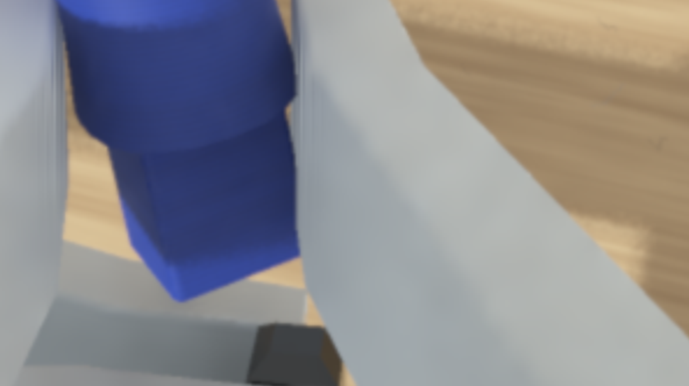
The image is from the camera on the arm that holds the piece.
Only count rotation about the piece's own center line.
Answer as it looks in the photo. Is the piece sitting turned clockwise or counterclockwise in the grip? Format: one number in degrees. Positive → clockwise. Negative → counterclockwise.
-20
